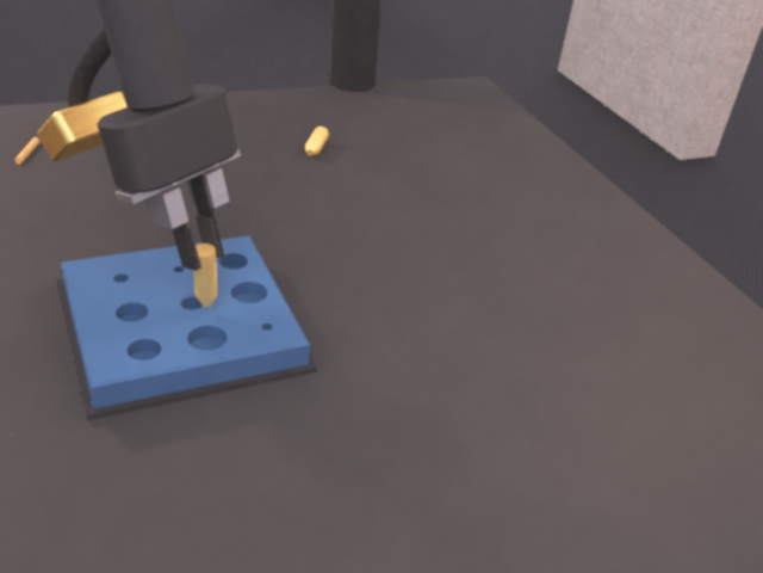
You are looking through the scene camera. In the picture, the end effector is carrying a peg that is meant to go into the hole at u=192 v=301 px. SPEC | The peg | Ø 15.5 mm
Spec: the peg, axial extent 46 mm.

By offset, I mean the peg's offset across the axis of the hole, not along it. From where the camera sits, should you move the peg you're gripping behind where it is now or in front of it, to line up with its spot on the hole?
Behind
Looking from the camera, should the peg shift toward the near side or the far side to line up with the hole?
Far side
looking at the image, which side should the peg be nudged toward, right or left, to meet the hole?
left
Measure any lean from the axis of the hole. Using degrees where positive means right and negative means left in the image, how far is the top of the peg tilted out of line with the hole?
-2°
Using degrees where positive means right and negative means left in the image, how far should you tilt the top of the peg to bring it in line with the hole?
2°
